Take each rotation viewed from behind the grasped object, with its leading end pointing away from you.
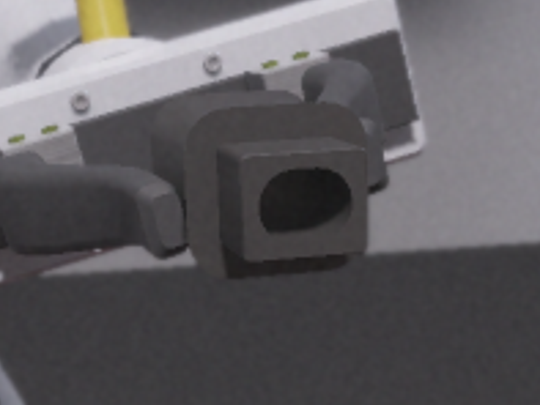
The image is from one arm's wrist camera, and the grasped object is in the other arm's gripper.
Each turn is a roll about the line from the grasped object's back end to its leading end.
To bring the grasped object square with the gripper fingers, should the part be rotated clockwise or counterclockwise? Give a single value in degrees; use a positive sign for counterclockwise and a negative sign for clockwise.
-13
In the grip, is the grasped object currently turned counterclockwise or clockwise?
counterclockwise
